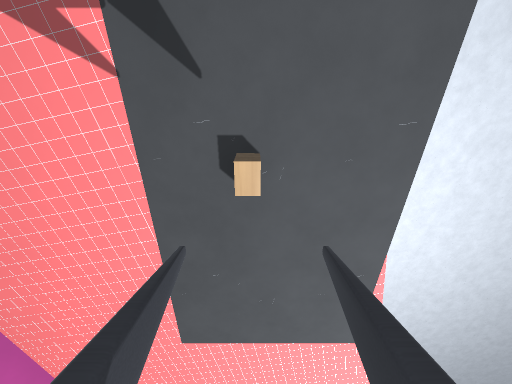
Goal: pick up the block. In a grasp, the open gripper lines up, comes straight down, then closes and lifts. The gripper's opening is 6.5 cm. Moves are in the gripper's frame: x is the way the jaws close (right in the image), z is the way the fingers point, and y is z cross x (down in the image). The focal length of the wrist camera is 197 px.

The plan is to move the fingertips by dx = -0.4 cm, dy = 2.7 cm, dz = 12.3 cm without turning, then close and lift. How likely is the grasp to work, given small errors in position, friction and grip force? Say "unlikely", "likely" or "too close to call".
too close to call

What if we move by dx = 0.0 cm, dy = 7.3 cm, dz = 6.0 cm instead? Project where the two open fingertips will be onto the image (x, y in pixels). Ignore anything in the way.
(218, 268) and (290, 268)

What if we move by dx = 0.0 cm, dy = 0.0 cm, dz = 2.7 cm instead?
(200, 218) and (308, 218)
